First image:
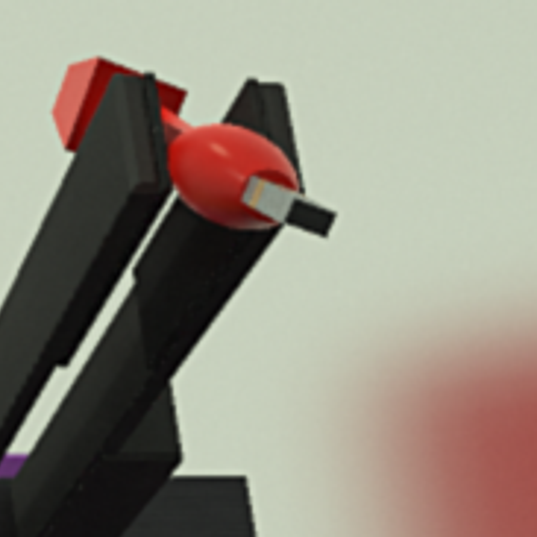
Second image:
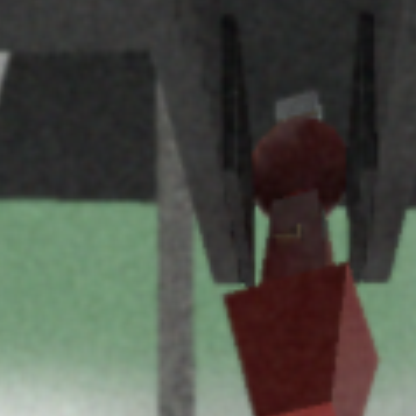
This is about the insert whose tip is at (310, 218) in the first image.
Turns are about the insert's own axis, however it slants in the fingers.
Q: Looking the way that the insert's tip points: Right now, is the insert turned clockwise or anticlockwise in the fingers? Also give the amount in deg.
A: 16 deg anticlockwise
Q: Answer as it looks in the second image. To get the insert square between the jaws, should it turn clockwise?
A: yes
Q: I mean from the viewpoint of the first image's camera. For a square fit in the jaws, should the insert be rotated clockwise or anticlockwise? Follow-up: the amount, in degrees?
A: 16 deg anticlockwise
